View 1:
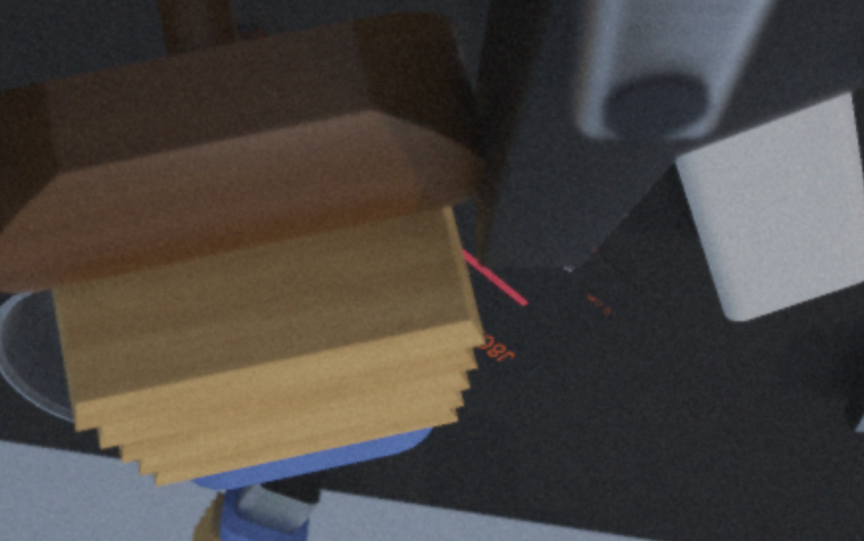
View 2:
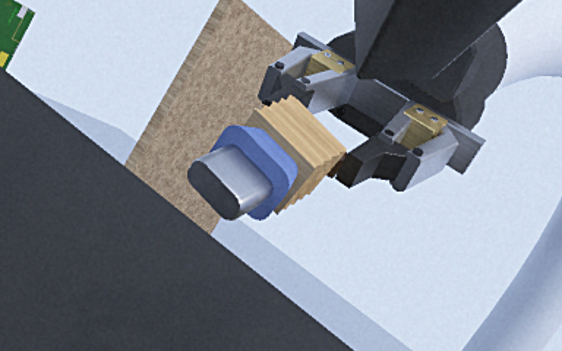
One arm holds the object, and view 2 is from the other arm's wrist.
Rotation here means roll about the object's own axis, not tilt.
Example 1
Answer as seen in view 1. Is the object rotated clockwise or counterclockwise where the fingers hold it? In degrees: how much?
counterclockwise, 12.4 degrees
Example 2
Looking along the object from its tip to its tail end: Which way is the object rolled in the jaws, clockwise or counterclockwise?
clockwise
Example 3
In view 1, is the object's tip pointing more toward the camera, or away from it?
away
